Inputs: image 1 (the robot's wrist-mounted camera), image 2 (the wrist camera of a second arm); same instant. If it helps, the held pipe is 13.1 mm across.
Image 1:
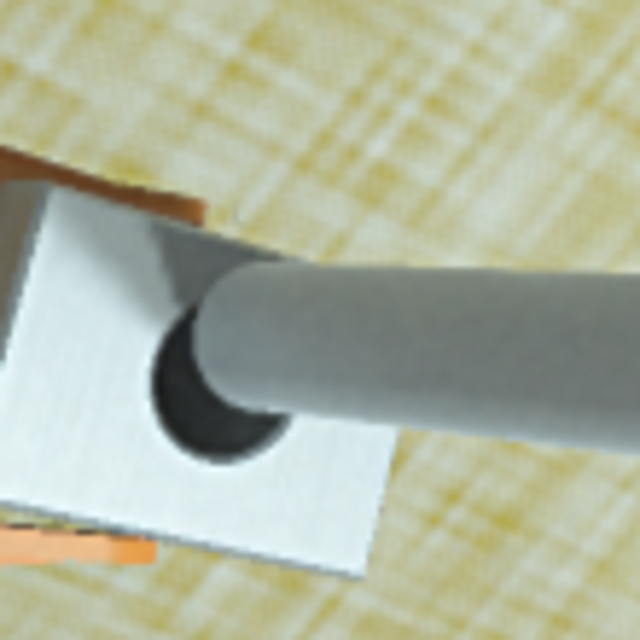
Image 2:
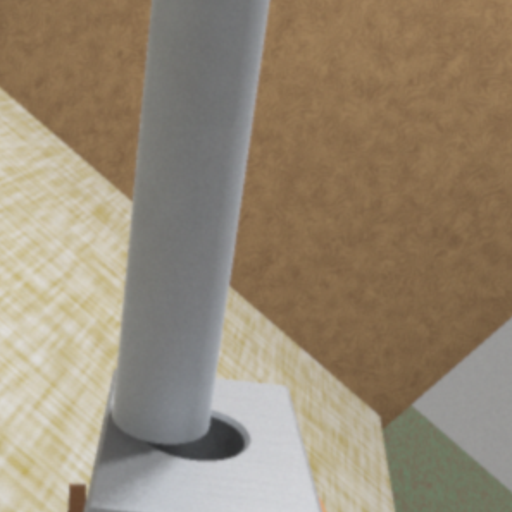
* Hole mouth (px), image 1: (227, 380)
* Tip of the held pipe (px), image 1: (263, 335)
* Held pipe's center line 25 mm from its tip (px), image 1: (409, 346)
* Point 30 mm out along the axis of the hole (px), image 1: (409, 396)
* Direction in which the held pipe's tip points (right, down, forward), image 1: [-0.67, 0.01, 0.74]
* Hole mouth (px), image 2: (194, 431)
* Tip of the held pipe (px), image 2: (160, 418)
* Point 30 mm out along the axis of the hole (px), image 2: (221, 211)
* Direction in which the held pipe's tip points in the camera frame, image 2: [-0.09, 0.94, 0.34]
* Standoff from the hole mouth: 0.3 mm
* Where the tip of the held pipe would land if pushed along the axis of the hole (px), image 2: (160, 420)
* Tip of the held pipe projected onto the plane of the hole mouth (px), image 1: (261, 335)
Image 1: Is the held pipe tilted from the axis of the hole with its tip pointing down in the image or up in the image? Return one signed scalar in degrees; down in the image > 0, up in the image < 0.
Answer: 0
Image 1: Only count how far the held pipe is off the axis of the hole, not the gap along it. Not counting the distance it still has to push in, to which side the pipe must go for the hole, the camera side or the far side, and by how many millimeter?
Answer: To the camera side, 2.8 mm.
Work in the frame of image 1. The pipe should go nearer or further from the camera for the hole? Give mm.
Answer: Nearer, 2.8 mm.
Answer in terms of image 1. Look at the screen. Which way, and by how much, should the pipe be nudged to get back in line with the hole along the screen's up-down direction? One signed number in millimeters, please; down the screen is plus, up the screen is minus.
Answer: +4.1 mm
